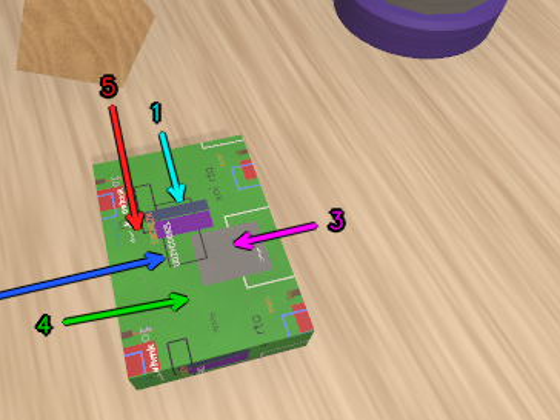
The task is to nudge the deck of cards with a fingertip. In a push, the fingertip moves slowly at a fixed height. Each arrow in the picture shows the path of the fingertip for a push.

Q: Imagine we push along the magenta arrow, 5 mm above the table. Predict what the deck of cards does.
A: It slides along with almost no turn.
